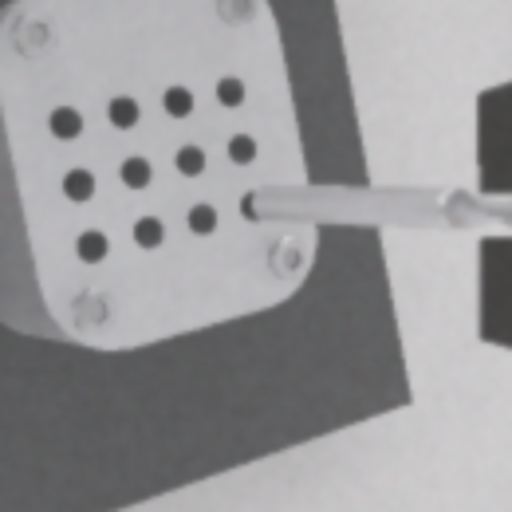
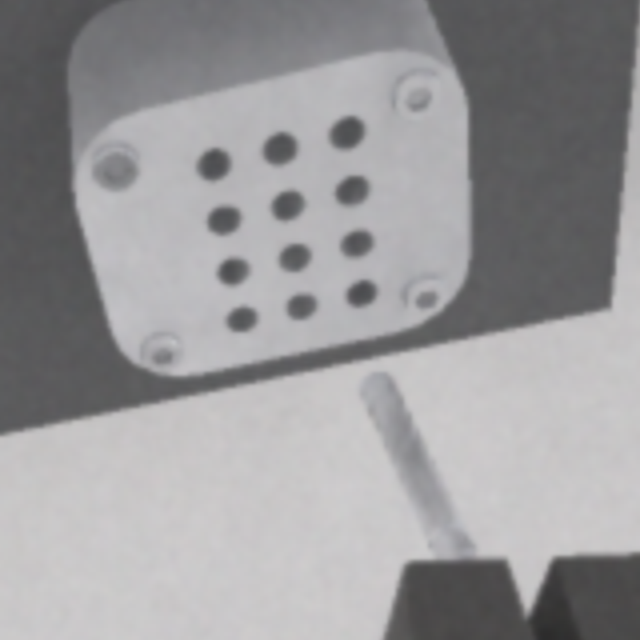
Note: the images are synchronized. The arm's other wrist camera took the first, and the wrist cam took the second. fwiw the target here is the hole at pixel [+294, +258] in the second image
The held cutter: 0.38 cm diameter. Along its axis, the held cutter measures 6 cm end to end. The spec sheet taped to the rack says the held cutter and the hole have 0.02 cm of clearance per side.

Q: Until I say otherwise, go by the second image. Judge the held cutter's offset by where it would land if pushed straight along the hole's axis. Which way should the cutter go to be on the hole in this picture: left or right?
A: left
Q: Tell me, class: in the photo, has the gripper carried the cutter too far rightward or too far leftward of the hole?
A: It has carried it too far rightward.
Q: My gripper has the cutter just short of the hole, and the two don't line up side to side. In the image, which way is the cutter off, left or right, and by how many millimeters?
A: Right, 5.1 mm
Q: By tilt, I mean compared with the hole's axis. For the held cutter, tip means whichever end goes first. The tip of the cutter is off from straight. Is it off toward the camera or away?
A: away
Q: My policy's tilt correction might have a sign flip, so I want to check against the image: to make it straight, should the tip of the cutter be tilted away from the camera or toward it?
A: The tip should be tilted toward the camera.
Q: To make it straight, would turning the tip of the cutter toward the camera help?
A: Yes
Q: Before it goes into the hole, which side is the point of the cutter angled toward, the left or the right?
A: It's angled toward the left.
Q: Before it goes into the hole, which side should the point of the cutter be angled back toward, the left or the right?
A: It should be angled back toward the right.
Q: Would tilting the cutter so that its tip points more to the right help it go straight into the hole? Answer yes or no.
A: yes
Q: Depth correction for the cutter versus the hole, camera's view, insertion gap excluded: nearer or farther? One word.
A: farther
